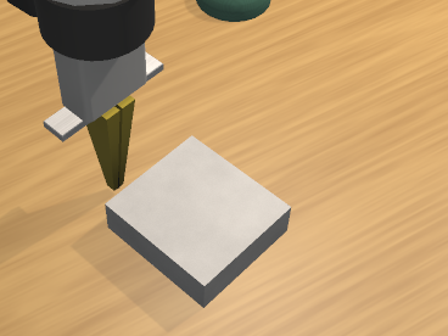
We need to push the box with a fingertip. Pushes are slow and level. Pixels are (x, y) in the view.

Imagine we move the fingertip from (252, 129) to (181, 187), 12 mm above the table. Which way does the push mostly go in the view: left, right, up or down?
left

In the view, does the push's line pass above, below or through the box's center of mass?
Above it

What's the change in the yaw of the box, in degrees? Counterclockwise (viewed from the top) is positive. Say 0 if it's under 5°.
20
